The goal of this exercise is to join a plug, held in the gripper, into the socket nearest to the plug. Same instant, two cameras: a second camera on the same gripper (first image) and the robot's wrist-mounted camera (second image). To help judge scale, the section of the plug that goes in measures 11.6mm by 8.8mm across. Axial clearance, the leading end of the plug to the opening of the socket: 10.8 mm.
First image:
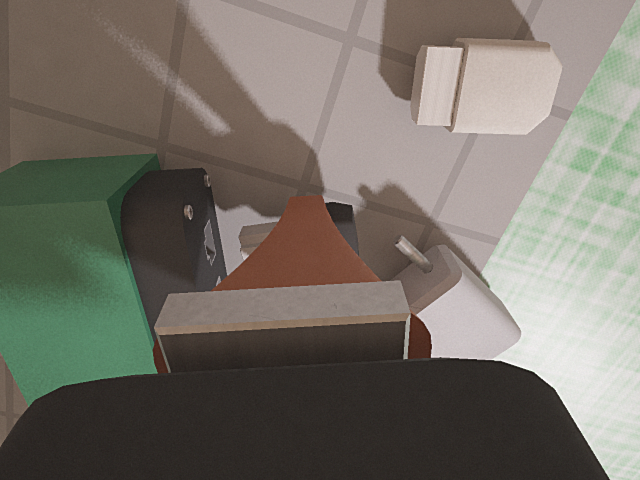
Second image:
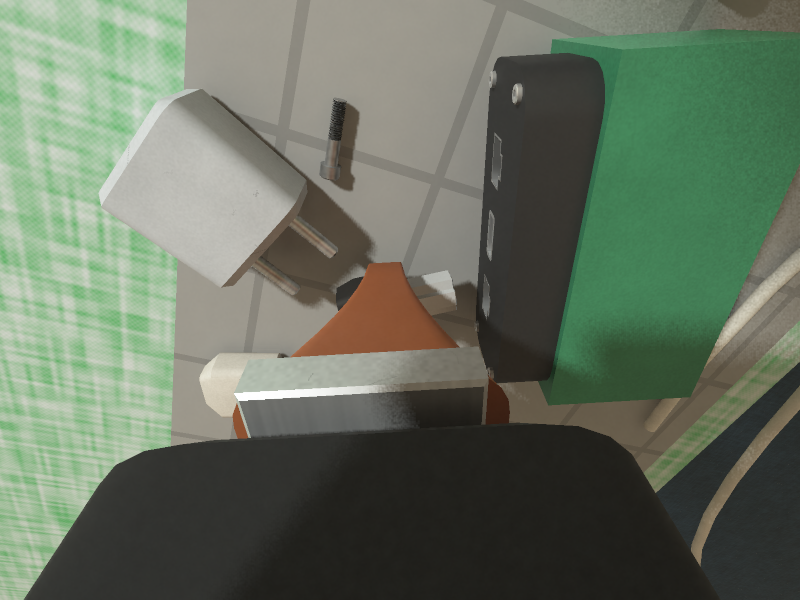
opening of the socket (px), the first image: (210, 242)
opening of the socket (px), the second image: (485, 297)
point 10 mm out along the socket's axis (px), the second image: (455, 299)
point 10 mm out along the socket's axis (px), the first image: (240, 240)
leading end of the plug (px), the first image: (244, 246)
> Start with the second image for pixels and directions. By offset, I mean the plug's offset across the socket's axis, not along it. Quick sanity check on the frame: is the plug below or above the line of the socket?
Above
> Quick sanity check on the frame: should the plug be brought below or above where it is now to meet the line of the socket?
Below
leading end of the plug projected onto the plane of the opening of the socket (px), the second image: (485, 288)
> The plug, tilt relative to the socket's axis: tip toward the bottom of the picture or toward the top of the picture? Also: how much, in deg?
up, 9°
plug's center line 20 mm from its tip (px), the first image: (303, 238)
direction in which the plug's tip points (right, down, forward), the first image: [-0.98, 0.13, 0.14]
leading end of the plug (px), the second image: (452, 290)
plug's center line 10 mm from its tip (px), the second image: (422, 296)
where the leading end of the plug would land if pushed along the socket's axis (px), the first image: (212, 248)
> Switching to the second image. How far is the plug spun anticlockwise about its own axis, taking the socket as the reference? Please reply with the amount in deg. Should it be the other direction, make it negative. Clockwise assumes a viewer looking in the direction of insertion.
3
